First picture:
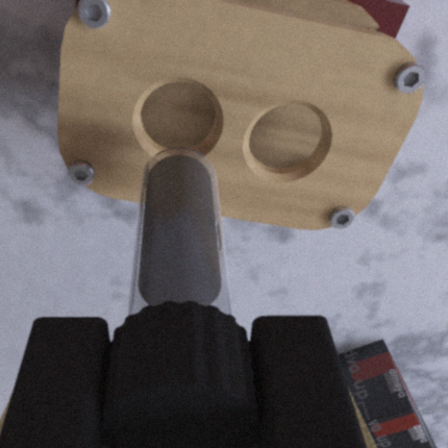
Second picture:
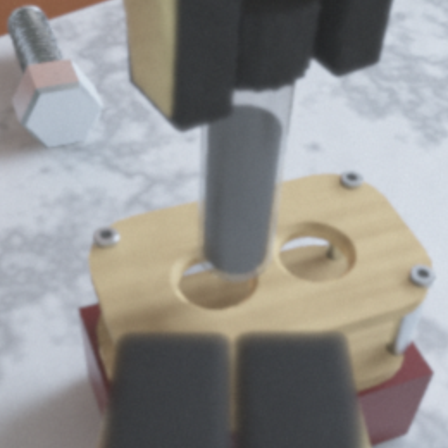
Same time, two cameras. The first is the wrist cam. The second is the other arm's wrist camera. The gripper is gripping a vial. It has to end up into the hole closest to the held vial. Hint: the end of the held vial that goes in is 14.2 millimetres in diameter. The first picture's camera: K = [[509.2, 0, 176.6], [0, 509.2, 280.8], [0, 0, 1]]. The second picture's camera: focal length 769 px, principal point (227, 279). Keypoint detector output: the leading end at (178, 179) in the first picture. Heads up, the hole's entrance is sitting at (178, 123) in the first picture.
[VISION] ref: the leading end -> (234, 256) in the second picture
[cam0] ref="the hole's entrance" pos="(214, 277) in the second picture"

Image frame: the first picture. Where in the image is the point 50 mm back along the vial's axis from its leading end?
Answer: (180, 398)
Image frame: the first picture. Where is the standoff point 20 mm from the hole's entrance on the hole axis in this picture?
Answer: (178, 173)
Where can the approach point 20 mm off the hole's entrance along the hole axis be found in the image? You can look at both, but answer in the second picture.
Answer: (218, 205)
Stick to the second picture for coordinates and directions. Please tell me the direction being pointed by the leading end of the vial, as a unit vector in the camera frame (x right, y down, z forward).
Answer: [-0.05, 0.66, 0.75]
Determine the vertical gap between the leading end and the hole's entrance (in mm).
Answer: 12 mm
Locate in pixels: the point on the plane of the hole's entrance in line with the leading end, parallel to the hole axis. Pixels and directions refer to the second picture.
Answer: (231, 296)
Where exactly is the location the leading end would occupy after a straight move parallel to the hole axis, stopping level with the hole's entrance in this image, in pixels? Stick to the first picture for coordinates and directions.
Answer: (178, 151)
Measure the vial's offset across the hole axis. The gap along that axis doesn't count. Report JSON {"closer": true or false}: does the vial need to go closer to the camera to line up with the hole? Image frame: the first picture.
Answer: {"closer": true}
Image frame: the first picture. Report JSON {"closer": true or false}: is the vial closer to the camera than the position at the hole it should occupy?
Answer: {"closer": false}
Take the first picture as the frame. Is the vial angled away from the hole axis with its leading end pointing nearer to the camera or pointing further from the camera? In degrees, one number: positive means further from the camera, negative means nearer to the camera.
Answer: 0
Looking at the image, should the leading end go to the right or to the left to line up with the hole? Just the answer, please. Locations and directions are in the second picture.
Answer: left
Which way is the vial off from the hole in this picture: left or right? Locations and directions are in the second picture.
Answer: right
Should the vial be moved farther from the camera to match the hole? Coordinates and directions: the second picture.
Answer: Yes
